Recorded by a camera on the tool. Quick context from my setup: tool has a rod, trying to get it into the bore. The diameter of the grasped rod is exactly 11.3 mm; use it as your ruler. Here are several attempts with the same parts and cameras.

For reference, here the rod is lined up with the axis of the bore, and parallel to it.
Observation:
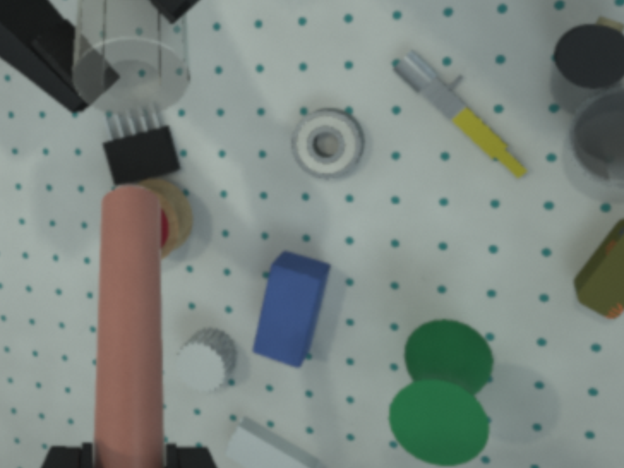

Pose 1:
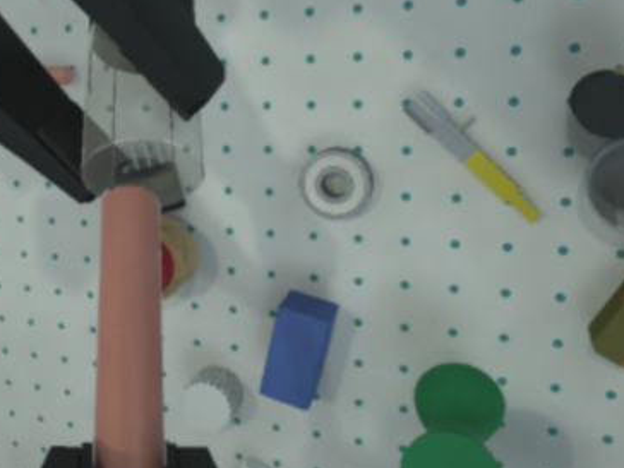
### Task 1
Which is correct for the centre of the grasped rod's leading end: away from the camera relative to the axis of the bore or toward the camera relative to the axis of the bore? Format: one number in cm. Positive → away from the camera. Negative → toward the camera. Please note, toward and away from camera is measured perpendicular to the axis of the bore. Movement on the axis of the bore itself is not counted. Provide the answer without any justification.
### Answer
-0.52
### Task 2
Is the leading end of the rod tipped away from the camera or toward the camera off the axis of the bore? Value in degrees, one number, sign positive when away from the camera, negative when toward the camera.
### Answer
0.0
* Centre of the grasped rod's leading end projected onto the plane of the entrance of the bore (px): (130, 161)
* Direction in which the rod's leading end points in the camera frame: [0.00, -0.83, 0.56]

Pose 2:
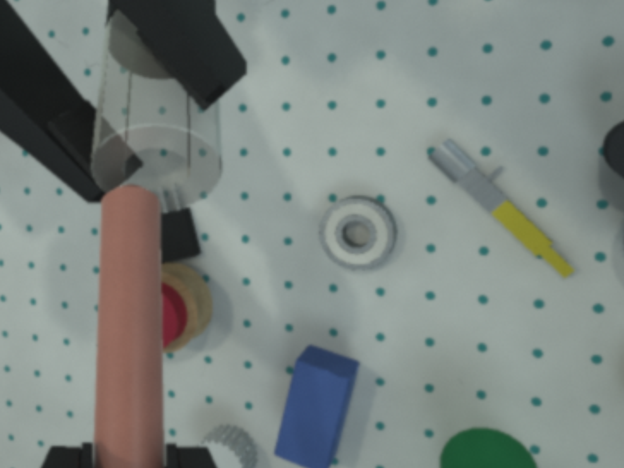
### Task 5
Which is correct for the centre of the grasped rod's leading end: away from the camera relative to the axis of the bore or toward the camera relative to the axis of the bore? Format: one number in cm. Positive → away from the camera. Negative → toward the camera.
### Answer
0.39
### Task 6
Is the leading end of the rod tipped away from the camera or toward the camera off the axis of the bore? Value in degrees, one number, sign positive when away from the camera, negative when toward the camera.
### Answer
-5.5
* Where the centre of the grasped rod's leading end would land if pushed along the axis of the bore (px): (131, 182)
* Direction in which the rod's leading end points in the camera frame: [0.00, -0.83, 0.56]

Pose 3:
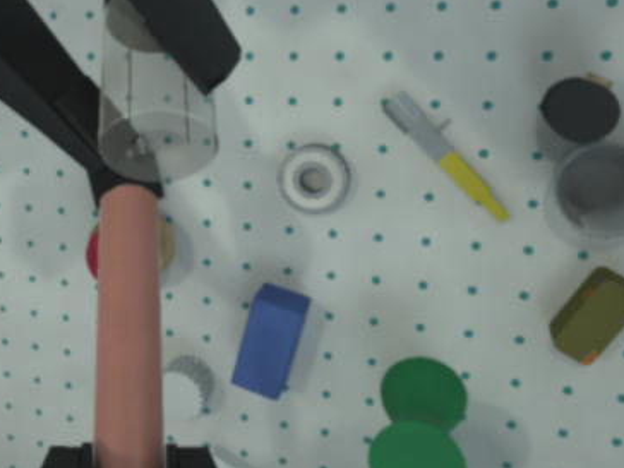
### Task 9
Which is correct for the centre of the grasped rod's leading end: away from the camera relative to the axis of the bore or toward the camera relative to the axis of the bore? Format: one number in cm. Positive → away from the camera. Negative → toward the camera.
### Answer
-0.52
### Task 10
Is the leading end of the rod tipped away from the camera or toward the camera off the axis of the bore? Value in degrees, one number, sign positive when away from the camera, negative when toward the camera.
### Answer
0.0
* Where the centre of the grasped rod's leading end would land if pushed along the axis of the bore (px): (129, 133)
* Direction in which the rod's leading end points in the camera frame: [0.00, -0.83, 0.56]

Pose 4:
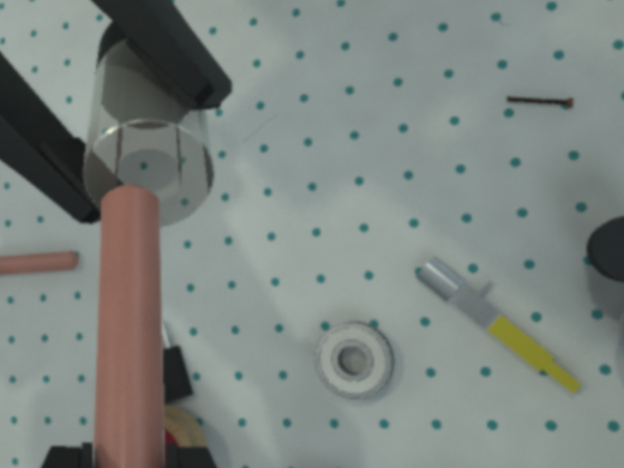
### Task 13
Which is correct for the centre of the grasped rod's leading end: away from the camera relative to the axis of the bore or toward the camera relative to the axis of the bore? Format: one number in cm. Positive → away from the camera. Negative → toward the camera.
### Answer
0.32
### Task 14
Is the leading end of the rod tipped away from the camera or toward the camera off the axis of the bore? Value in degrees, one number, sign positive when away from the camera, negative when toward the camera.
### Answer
-21.2
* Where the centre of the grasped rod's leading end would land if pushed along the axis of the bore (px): (130, 190)
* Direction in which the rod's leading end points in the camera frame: [0.00, -0.83, 0.56]
